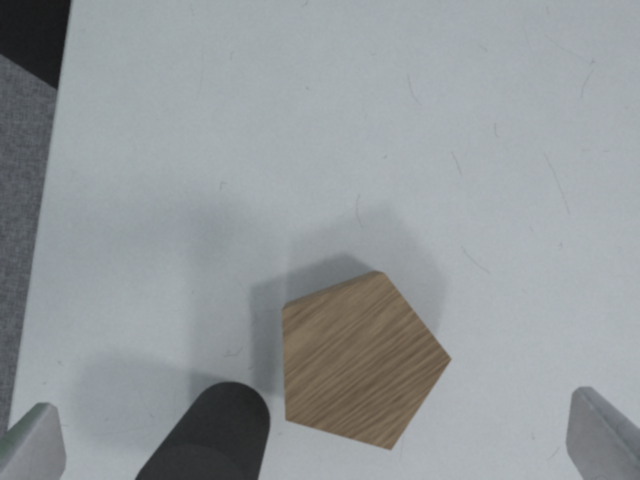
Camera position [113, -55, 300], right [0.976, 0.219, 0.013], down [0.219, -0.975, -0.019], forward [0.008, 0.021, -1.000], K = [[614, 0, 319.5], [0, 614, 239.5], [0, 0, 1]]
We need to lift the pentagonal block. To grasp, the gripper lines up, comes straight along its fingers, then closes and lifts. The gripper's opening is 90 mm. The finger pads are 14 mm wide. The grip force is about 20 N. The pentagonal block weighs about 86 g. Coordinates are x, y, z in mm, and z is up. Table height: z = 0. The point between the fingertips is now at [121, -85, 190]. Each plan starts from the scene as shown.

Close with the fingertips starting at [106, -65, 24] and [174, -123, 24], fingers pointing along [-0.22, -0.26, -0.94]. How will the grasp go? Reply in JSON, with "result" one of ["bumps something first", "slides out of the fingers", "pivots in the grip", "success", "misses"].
{"result": "success"}

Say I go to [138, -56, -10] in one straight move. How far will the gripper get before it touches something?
About 192 mm

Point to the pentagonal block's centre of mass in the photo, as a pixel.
[355, 354]
